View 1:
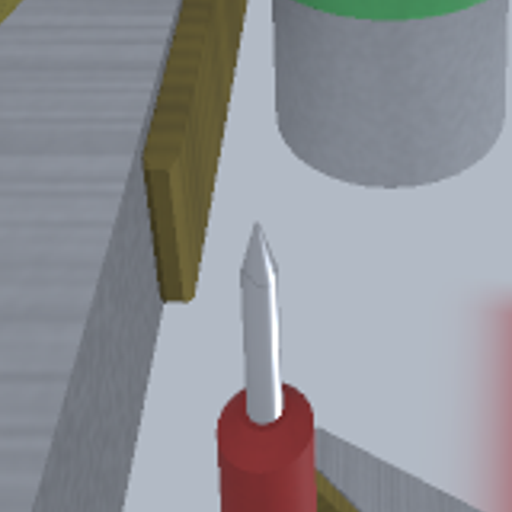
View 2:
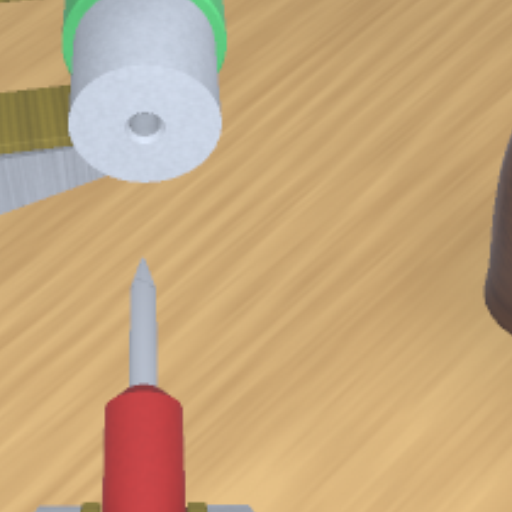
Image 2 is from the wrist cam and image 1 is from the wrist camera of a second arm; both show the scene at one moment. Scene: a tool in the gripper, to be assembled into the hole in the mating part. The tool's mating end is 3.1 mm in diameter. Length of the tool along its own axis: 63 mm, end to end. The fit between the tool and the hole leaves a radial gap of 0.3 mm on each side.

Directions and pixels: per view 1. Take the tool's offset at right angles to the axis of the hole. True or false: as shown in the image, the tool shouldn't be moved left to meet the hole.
True
